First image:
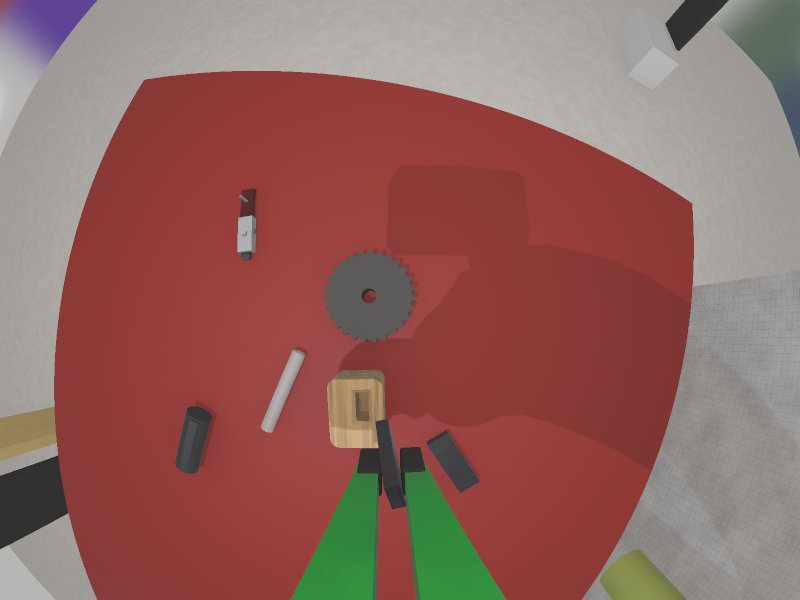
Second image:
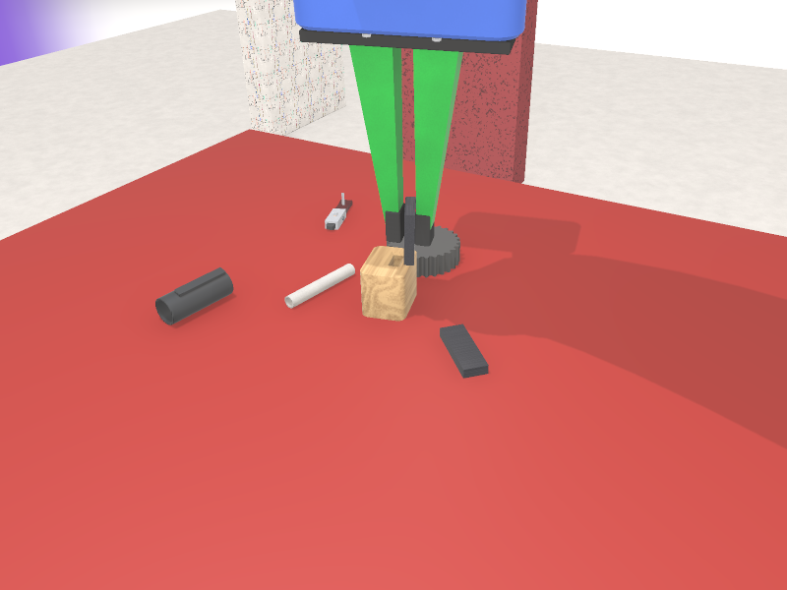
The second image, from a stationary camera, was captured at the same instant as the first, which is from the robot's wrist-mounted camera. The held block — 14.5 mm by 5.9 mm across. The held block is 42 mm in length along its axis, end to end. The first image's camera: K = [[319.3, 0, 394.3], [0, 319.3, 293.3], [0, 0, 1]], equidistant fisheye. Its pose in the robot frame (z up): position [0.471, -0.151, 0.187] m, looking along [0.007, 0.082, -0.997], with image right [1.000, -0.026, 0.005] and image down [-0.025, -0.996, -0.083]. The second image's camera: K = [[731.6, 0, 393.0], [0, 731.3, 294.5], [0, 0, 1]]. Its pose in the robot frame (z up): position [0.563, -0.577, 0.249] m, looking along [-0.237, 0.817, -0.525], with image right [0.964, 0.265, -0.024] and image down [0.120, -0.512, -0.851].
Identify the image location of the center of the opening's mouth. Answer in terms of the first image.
[361, 407]

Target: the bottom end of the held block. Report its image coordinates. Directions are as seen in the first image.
[384, 431]

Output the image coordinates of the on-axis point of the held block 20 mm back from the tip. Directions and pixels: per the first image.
[389, 459]

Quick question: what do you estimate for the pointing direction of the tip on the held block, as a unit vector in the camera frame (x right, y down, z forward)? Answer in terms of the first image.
[-0.12, -0.24, 0.96]

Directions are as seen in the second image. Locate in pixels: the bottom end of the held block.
[409, 256]

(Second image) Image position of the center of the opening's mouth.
[395, 258]

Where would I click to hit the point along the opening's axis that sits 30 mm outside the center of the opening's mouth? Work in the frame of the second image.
[394, 214]

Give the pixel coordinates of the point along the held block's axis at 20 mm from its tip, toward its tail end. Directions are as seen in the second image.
[409, 233]

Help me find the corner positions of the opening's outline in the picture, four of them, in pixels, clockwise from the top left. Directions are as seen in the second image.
[393, 252], [404, 253], [397, 265], [387, 264]

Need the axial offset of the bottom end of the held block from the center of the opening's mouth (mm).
8.5

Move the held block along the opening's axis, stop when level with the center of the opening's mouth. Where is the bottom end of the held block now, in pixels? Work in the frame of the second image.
[409, 268]

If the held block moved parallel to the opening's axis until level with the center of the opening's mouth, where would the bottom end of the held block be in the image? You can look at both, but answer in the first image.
[385, 425]

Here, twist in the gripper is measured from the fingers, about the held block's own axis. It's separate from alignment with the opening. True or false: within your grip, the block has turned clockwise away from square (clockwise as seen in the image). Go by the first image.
False

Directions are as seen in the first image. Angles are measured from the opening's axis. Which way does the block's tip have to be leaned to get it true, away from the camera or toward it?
Away

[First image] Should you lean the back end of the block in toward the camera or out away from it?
toward

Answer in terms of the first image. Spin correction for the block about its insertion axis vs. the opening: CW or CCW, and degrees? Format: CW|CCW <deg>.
CW 12

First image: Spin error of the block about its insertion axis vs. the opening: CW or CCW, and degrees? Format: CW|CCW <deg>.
CCW 12

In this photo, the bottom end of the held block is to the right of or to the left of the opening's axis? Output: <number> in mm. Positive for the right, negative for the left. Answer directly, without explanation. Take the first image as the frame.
13.3

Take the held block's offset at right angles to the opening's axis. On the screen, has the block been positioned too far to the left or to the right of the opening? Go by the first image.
It has been positioned too far to the right.

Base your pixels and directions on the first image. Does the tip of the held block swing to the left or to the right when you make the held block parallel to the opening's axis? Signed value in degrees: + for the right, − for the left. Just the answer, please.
10

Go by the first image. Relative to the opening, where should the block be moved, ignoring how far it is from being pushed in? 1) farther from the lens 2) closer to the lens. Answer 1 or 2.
2

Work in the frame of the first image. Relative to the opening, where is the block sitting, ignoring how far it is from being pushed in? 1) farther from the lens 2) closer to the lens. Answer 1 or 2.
1
